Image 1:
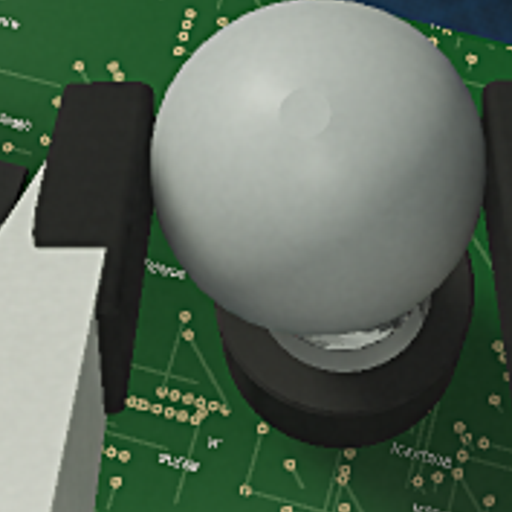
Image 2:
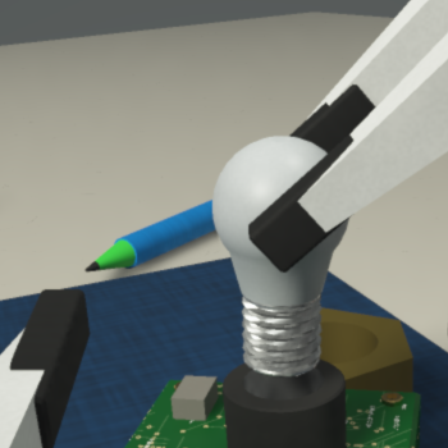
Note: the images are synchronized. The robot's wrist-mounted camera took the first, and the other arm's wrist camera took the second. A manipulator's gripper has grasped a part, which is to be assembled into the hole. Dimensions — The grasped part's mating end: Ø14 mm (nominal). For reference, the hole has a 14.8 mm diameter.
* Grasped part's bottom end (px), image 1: (342, 270)
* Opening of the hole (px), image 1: (343, 285)
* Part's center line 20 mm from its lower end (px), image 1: (326, 203)
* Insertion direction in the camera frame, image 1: [0.04, 0.32, 0.95]
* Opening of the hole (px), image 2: (283, 380)
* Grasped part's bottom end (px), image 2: (282, 359)
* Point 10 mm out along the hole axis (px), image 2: (280, 329)
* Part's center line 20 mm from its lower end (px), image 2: (281, 255)
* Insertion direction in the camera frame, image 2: [0.07, 0.91, 0.41]
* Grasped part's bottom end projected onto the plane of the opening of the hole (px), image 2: (283, 380)
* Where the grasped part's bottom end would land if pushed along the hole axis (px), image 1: (341, 285)
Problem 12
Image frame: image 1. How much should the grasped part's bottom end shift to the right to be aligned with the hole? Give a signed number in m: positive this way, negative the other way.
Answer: 0.0002
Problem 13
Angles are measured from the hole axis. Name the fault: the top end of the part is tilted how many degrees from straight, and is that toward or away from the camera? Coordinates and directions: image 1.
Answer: 2 degrees toward the camera
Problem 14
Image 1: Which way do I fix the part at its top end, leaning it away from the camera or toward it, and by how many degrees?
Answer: Away from the camera, 2°
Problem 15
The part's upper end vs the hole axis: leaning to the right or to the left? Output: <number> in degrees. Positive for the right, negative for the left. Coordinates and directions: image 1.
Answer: -4
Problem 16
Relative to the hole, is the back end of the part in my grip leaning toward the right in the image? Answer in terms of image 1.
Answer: No
